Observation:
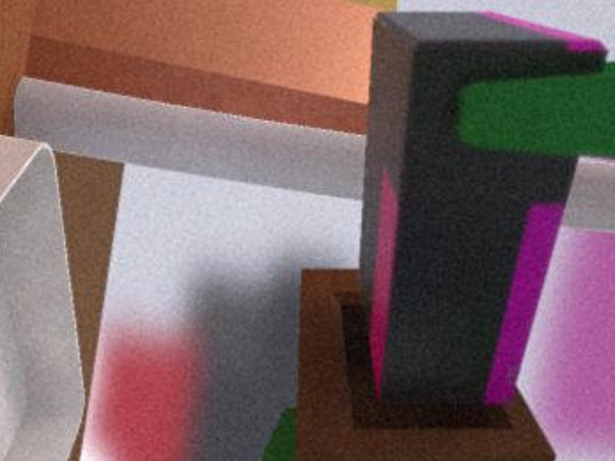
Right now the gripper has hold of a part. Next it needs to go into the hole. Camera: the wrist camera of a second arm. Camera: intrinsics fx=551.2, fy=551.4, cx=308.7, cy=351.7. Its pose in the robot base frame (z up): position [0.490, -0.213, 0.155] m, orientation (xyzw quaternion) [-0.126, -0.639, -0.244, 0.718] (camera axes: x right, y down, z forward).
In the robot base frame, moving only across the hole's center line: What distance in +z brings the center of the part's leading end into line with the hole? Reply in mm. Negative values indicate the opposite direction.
-2.7
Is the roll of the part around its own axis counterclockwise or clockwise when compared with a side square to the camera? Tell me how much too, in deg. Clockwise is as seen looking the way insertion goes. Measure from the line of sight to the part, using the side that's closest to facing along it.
14 degrees counterclockwise
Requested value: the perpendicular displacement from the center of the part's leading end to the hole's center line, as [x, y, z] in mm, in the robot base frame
[-0.2, 0.5, -2.7]
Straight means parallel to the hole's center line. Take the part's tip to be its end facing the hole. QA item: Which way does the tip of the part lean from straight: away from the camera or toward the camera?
The tip leans 4° away from the camera.
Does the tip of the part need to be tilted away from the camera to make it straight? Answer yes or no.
no
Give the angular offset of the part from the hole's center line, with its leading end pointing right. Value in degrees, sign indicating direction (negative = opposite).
-1
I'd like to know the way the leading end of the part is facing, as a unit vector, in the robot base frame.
[-0.08, 0.98, 0.19]
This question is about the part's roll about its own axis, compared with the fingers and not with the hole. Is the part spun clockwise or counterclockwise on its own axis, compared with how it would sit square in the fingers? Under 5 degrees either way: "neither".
neither
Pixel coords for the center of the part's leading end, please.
(420, 330)
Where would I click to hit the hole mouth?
(404, 346)
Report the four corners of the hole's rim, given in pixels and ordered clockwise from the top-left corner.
(340, 295), (437, 295), (496, 420), (354, 420)
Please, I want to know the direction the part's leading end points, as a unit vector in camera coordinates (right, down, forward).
[0.00, 0.82, 0.58]
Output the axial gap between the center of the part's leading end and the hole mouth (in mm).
3.4
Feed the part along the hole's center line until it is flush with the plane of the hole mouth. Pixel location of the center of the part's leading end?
(418, 346)
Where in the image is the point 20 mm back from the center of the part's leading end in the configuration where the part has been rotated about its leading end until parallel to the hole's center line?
(433, 223)
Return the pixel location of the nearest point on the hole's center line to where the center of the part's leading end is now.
(405, 330)
